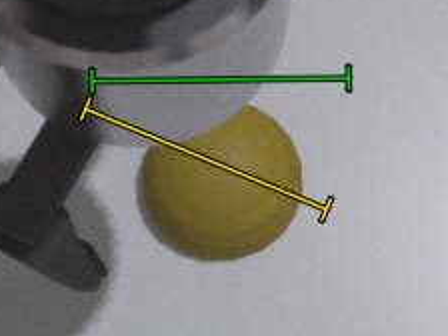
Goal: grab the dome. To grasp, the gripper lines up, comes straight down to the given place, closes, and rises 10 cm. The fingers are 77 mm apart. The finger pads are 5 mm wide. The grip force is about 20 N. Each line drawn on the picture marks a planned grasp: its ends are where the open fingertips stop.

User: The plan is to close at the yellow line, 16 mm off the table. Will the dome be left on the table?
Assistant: Yes
